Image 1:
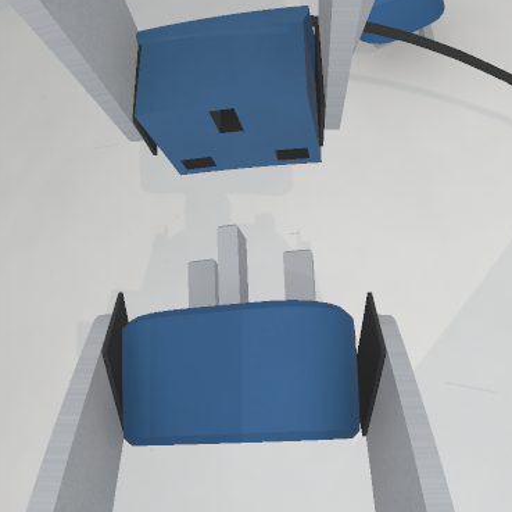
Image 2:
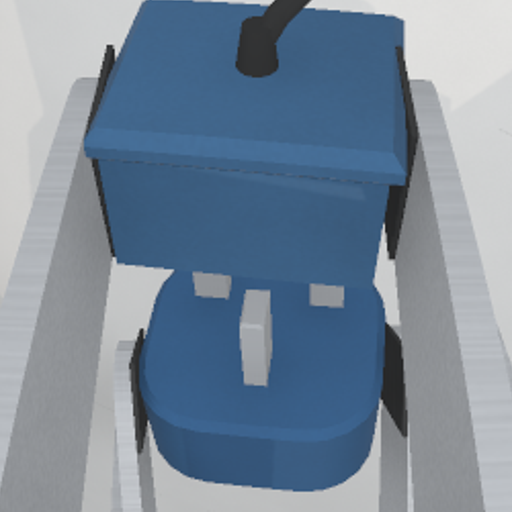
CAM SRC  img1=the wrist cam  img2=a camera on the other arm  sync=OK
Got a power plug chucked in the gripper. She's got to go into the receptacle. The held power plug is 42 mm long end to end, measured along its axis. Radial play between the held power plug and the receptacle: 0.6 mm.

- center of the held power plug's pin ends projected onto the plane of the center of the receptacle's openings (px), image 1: [240, 150]
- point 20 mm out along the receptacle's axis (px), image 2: [256, 286]
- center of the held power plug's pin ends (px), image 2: [260, 272]
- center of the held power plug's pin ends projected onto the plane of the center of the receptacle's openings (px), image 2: [261, 174]
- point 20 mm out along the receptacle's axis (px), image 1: [234, 222]
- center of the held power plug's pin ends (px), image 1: [240, 243]

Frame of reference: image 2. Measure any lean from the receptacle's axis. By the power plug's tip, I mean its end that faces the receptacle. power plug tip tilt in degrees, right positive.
-2

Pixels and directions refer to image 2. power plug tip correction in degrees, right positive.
2

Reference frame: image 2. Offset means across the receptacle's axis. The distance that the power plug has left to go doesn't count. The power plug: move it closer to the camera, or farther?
Closer

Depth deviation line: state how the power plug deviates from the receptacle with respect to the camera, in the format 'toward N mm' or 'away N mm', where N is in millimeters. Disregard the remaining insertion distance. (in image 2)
away 5.4 mm
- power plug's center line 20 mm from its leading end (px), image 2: [264, 340]
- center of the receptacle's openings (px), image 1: [235, 138]
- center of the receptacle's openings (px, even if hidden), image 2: [256, 200]
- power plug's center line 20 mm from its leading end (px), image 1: [243, 335]

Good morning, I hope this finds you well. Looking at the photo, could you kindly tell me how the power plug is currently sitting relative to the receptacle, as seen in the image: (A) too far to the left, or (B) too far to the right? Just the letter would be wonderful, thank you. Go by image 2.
B

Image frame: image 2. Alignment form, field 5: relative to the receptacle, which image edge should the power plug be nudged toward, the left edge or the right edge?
Left edge

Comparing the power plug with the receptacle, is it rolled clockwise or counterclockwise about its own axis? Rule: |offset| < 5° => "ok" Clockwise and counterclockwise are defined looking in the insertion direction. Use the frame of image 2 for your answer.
ok
